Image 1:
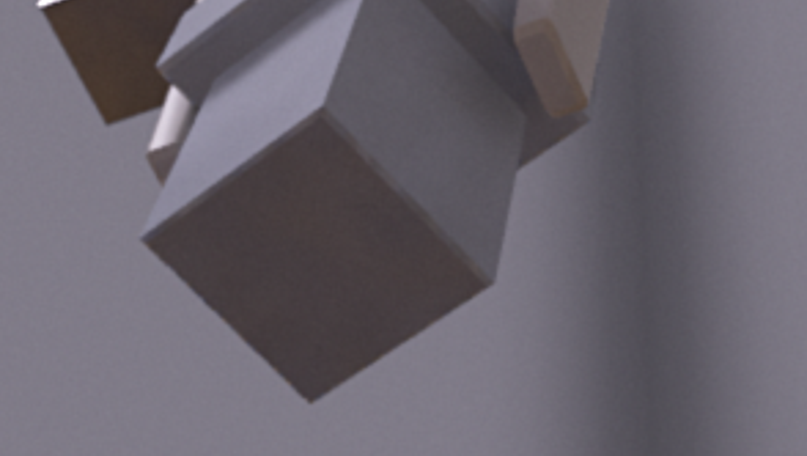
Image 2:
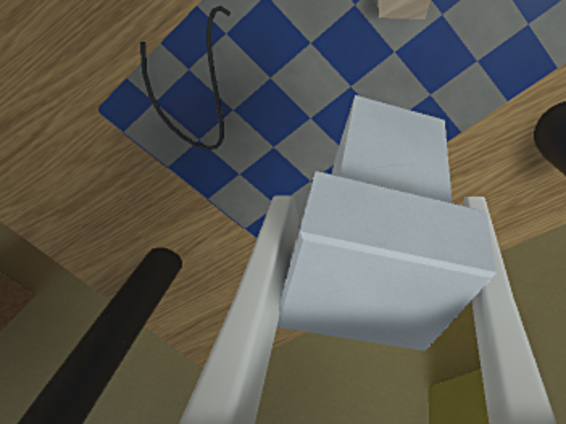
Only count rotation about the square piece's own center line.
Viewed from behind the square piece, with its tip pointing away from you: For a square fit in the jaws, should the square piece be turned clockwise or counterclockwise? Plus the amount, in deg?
18° counterclockwise
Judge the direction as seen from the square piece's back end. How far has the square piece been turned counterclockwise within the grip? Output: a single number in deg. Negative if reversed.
-18
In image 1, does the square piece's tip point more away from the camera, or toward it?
Toward
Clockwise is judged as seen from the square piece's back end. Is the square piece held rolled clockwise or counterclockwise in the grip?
Clockwise
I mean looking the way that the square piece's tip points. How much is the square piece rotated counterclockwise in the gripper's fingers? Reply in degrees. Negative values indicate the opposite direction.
-18
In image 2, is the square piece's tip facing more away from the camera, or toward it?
Away
